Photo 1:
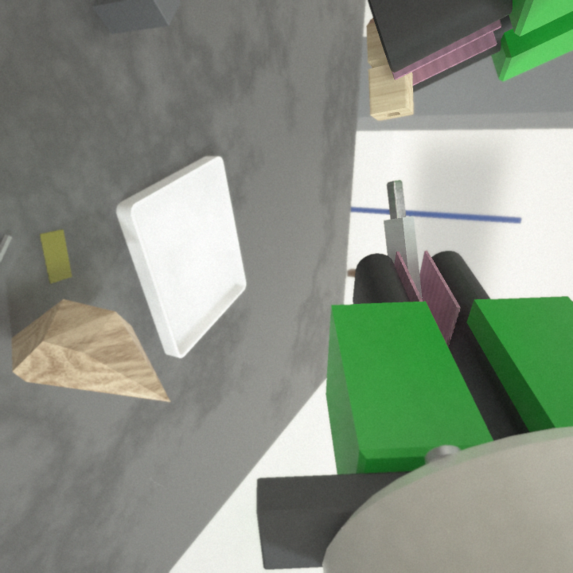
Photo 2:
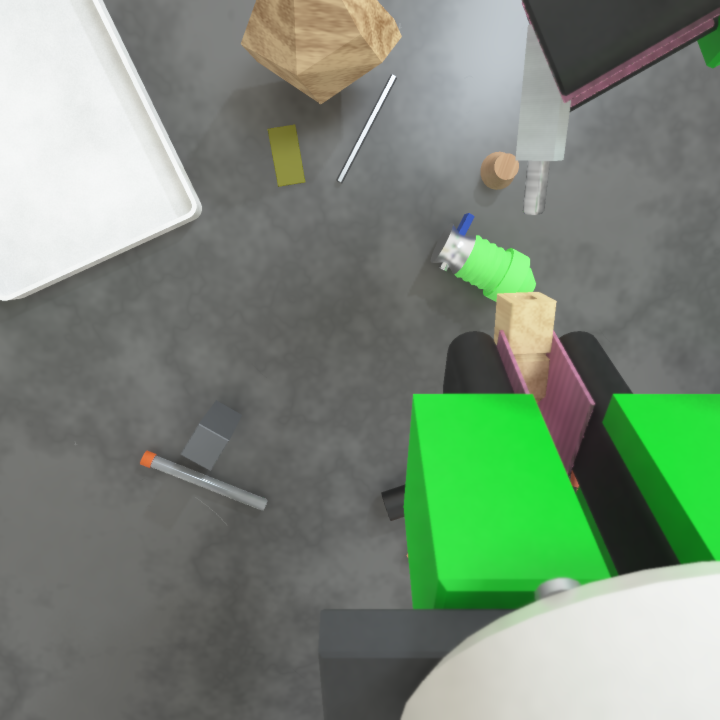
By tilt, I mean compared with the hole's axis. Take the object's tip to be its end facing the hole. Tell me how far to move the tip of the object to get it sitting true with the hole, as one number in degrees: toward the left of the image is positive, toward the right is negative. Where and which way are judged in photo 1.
-4°
